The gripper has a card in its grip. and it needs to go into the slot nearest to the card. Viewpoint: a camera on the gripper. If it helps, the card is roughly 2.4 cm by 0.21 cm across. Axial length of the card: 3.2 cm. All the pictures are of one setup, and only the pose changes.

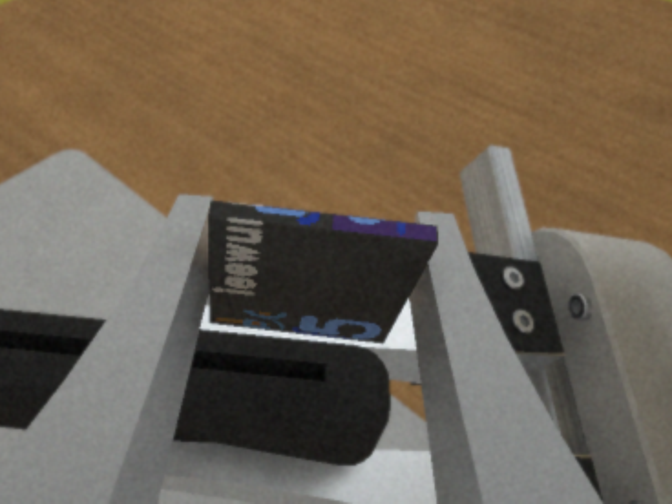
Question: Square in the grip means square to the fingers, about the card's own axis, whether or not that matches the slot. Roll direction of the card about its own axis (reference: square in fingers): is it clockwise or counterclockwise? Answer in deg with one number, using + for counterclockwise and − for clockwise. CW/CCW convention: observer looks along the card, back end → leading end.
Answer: 0

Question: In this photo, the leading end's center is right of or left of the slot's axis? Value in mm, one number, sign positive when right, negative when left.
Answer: 7.3

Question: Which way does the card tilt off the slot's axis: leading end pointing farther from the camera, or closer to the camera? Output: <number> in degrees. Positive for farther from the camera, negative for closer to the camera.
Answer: 1

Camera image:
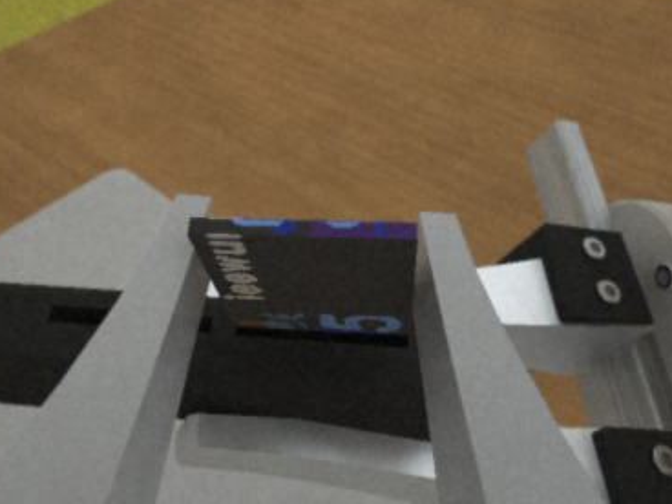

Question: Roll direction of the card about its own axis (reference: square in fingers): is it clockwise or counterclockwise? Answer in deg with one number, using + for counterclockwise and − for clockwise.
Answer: 0

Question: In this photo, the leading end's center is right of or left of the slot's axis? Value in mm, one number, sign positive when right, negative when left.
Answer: 0.0

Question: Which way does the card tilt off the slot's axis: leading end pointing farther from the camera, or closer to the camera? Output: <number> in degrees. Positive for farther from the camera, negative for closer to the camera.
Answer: 6

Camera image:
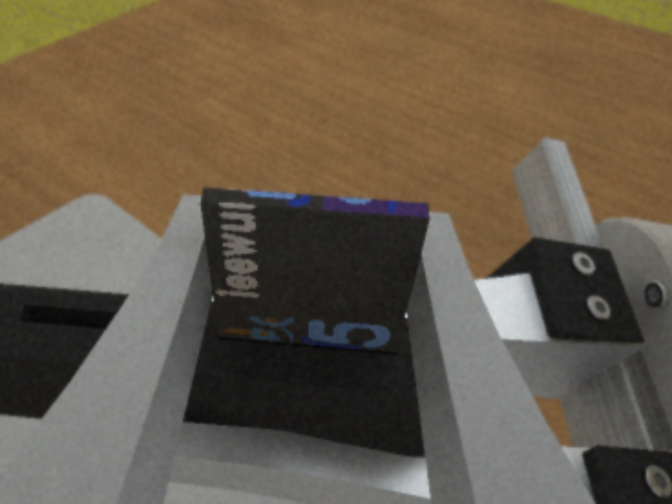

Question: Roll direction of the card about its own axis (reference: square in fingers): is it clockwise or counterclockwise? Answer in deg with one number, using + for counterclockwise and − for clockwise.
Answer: 0

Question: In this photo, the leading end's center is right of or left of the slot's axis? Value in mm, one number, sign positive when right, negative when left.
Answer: 0.0

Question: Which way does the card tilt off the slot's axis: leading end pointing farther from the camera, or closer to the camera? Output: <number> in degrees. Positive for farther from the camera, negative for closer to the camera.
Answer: 0
